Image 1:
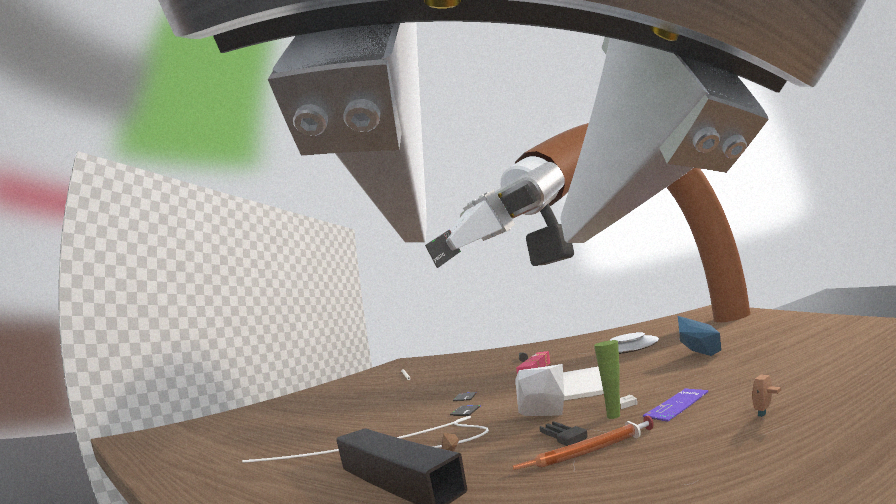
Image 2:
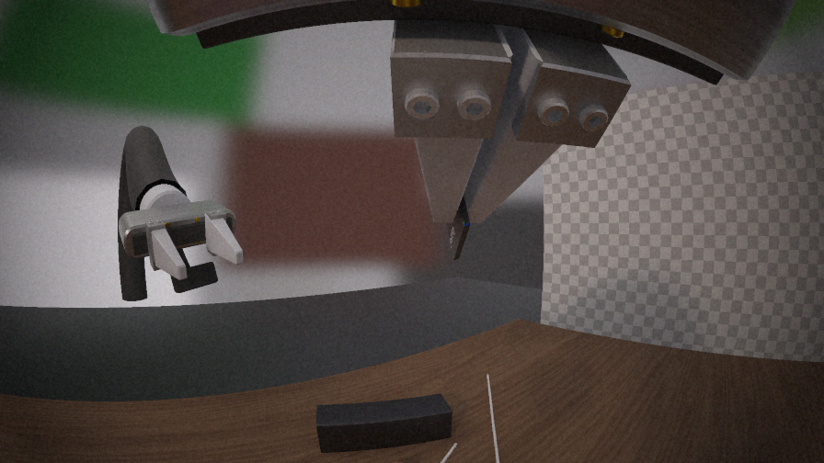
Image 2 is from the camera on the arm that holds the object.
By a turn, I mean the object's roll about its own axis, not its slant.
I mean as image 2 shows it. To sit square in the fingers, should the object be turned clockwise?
Yes

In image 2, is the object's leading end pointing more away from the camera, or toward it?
Away

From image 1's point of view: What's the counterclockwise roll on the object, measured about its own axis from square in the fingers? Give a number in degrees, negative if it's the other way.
-7

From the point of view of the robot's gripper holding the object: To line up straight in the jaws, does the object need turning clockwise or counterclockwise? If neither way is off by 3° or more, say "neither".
Clockwise
